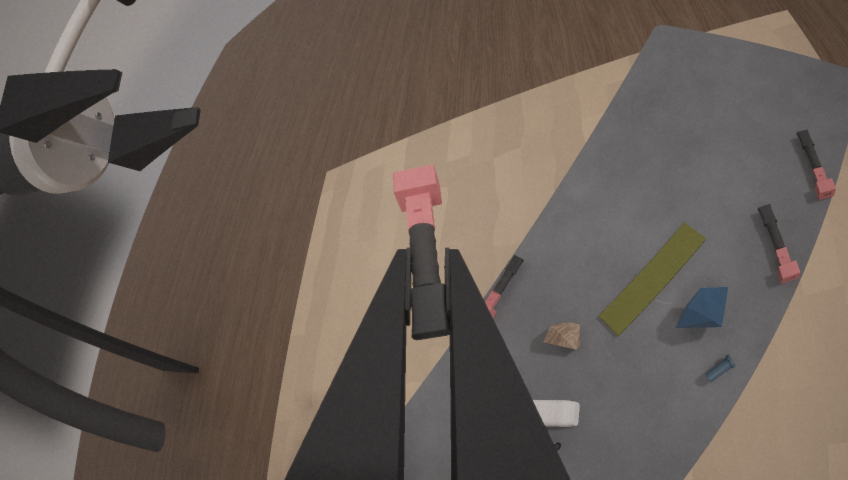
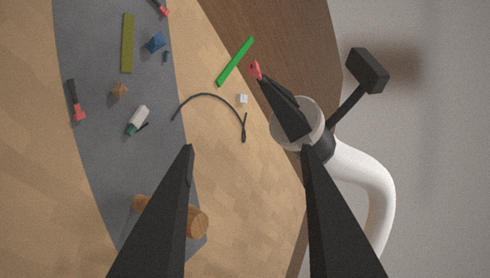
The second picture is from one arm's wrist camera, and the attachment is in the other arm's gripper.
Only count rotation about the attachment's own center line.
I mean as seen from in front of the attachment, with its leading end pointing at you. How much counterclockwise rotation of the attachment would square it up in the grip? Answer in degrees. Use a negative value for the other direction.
+12.1
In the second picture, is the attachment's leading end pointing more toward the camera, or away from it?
Toward
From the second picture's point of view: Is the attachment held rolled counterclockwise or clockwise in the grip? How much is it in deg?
Clockwise, 12.1°
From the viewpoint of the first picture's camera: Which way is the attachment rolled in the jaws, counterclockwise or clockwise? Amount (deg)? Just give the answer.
Counterclockwise, 12.1°
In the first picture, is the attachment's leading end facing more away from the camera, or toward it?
Away
